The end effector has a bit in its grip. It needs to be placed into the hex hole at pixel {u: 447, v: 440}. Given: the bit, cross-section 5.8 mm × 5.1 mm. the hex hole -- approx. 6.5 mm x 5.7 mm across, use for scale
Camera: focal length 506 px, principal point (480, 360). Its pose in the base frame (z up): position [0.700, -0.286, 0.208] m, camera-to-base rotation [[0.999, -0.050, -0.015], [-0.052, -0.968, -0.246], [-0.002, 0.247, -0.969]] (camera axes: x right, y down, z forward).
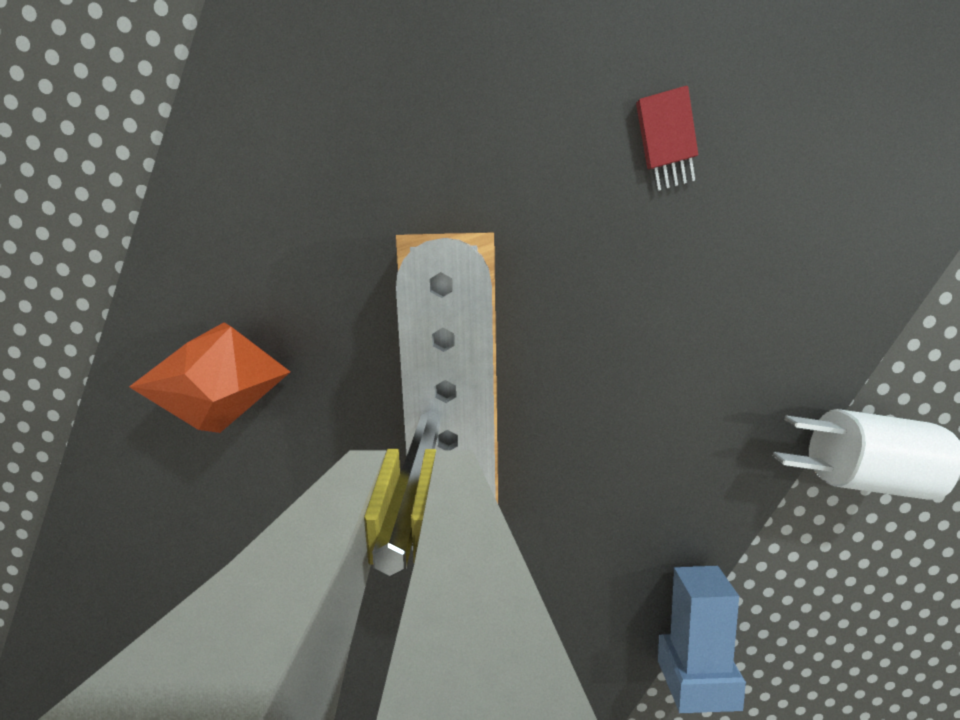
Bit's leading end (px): (430, 420)
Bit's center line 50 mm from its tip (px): (399, 525)
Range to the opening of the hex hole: 13.9 cm

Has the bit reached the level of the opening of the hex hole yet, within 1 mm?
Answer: Yes
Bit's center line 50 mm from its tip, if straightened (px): (402, 525)
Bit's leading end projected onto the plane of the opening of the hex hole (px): (430, 419)
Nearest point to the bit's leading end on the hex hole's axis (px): (447, 441)

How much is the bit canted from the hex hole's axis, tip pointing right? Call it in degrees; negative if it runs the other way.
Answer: 0.6

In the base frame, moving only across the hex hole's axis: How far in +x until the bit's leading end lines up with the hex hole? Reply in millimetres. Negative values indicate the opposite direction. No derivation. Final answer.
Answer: 4.1

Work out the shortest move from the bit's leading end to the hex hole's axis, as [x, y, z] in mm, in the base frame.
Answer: [4.1, -6.3, 0.0]

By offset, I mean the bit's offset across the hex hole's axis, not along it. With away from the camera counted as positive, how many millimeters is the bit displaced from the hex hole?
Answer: -5.0 mm

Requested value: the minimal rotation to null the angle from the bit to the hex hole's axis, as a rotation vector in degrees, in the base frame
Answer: [0, 1, 0]

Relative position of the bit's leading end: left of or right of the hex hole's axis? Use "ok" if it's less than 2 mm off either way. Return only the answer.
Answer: Left

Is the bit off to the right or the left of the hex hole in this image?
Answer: The left

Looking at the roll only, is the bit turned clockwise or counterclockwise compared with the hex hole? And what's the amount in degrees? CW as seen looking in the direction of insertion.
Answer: Clockwise, 1.3°
